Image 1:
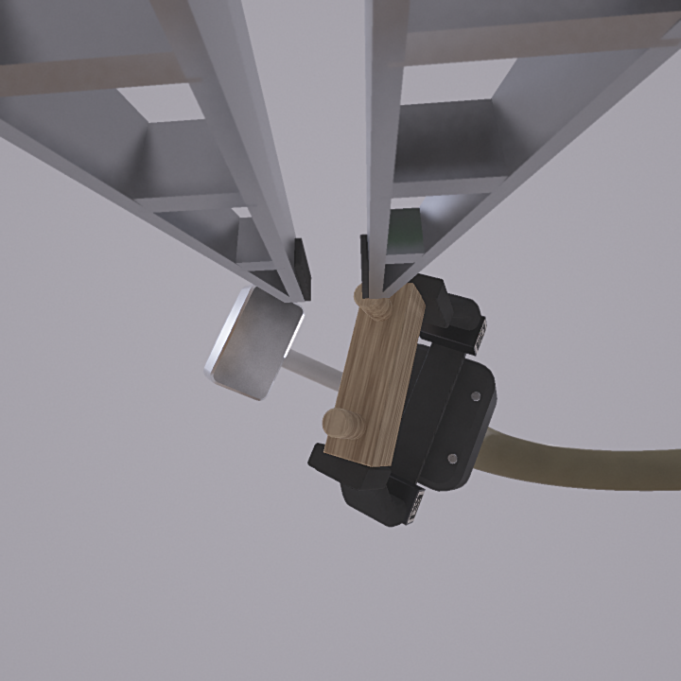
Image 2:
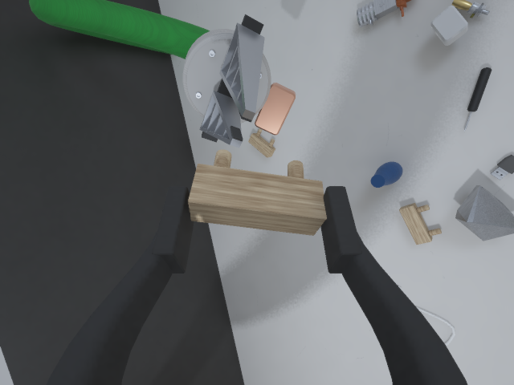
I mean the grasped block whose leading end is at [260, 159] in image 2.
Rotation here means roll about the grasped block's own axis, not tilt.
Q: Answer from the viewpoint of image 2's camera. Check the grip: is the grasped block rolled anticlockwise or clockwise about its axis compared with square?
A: clockwise
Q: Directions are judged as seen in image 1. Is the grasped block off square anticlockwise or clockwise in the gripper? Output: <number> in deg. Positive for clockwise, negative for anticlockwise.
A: -9
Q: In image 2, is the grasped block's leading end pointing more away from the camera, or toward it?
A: away
